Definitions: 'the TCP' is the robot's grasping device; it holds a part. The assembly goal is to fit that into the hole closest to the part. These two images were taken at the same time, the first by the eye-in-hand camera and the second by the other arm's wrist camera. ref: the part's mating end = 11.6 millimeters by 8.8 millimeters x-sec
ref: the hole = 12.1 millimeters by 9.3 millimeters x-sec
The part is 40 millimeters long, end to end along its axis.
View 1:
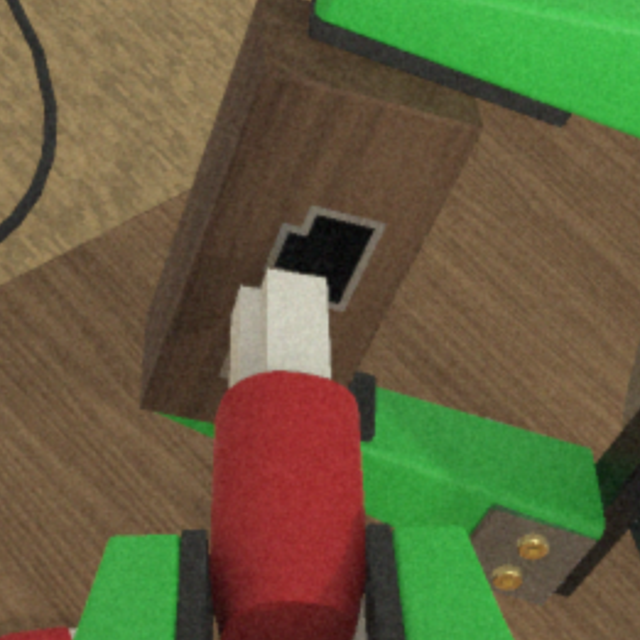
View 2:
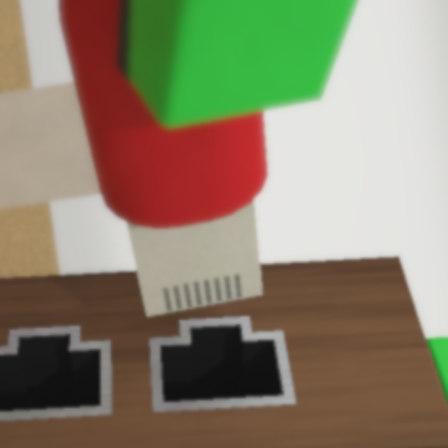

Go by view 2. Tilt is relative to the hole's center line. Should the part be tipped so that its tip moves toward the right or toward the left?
Its tip should move toward the left.

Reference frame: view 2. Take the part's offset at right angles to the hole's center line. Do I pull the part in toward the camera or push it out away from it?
Pull it in toward the camera, 4.9 mm.

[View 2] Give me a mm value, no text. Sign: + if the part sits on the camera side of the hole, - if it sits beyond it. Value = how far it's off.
-4.9

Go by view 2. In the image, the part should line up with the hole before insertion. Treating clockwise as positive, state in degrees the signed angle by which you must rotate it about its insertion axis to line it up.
+5°

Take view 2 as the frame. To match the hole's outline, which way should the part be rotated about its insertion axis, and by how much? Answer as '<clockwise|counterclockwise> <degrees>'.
clockwise 5

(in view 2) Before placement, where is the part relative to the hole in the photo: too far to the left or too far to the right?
It's too far to the left.
